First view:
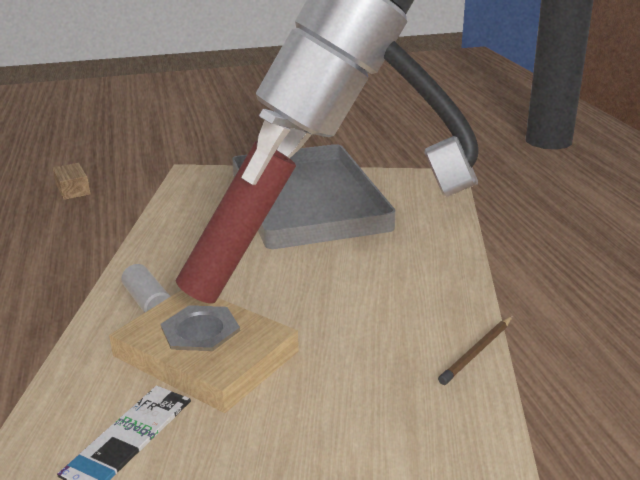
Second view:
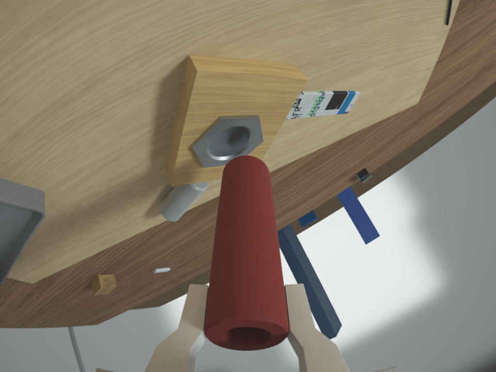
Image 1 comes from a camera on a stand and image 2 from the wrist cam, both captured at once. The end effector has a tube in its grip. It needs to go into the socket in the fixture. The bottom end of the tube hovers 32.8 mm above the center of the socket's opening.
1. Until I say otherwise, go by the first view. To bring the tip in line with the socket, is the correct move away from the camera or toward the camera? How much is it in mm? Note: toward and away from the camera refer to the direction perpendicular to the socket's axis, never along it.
Toward, 0.3 mm
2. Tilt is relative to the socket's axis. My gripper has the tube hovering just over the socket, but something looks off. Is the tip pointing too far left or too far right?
Too far left.
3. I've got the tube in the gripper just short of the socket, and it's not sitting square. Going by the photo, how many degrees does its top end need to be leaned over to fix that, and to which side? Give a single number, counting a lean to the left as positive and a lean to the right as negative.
34°
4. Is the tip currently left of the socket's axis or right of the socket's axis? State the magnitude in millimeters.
Right, 0.2 mm
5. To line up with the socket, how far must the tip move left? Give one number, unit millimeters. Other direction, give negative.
0.2
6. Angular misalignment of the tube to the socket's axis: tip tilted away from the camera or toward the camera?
Toward
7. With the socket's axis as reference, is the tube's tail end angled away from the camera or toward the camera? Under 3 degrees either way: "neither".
Away
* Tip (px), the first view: (196, 290)
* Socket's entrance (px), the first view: (200, 325)
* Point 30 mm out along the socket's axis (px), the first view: (196, 293)
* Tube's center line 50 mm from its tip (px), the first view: (227, 236)
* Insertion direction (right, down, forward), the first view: [0.01, 0.88, 0.48]
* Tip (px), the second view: (246, 176)
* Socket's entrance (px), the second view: (230, 144)
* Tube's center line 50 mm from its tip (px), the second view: (246, 220)
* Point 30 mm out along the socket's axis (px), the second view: (245, 173)
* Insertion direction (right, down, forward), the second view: [-0.39, -0.81, 0.44]
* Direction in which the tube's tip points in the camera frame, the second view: [-0.01, -0.56, 0.83]
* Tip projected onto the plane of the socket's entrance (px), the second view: (230, 144)
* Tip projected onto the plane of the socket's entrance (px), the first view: (200, 325)
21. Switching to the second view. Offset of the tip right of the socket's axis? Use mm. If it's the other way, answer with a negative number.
-0.4
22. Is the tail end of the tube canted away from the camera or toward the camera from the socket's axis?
Toward
